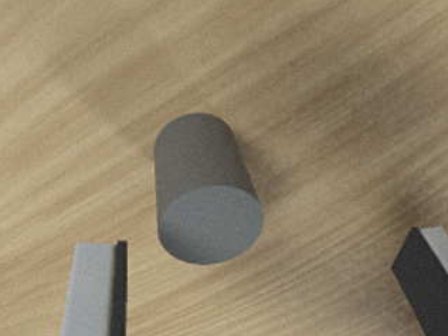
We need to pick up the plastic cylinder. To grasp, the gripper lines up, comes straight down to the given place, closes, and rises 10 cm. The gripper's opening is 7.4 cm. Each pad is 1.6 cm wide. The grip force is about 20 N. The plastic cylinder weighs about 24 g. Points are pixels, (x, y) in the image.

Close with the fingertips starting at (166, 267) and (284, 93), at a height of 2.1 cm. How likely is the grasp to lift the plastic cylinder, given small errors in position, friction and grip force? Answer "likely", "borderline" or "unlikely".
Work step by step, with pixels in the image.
Way in: clear.
The fingers overlap it by 1.9 cm from their tips.
Width at the pads: 2.8 cm
Once gripped, the pads press on it head-on.
Weight: about 24 g
Center of mass: (202, 184), 0.6 cm horizontally from the middle of where it's gripped
The pads can hold that.
Answer: likely
